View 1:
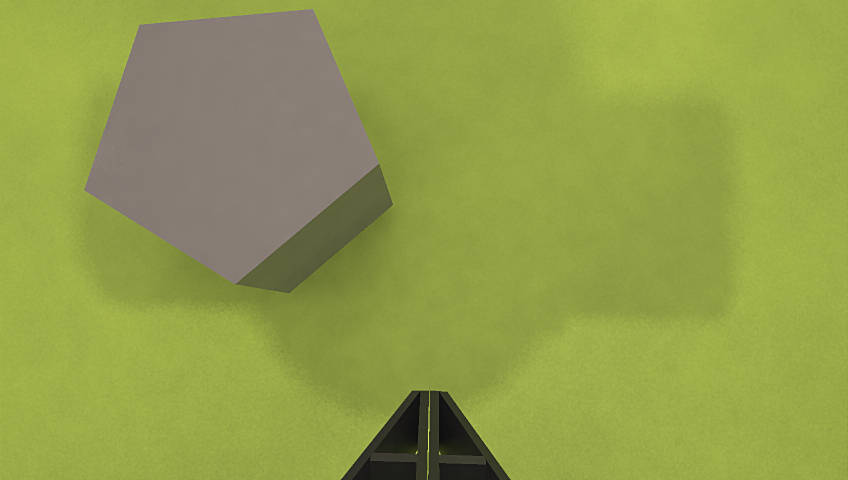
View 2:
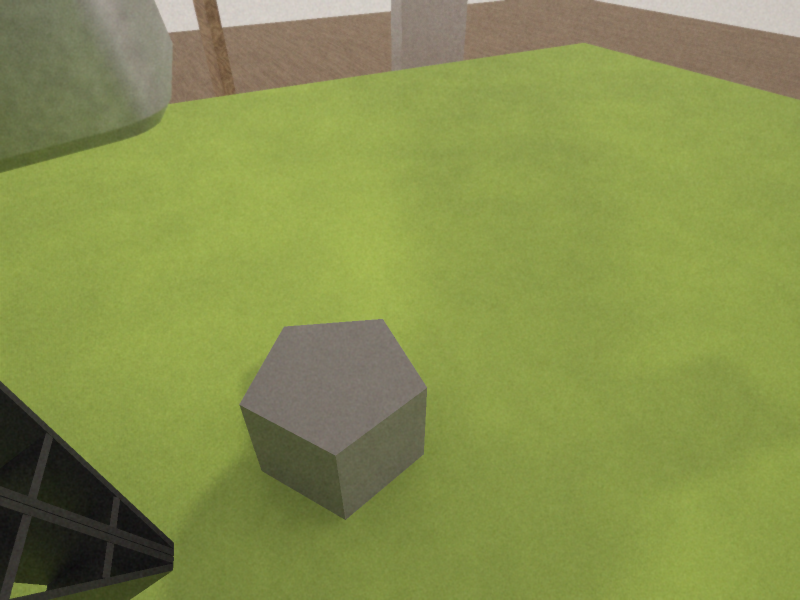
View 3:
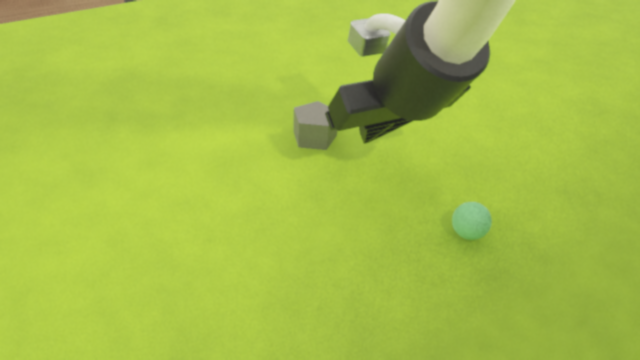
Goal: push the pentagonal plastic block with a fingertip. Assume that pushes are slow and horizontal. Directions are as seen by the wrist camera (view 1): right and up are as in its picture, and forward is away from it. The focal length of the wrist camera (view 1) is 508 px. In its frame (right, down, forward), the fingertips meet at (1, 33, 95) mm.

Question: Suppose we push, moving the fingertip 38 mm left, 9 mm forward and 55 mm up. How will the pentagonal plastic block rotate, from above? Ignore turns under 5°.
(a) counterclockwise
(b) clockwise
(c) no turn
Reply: c

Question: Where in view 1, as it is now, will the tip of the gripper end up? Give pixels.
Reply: (241, 132)

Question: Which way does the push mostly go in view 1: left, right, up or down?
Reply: up

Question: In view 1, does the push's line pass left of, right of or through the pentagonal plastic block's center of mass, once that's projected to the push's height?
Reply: Through it
